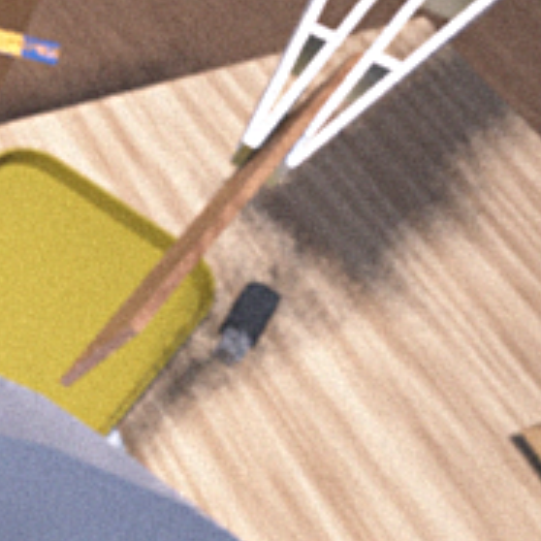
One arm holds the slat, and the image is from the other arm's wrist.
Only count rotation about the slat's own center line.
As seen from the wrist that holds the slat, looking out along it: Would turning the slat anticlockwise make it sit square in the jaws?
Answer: No
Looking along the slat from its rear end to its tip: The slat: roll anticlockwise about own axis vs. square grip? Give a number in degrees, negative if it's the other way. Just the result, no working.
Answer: 7
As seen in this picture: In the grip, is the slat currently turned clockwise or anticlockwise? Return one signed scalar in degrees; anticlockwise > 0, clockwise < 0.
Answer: -7
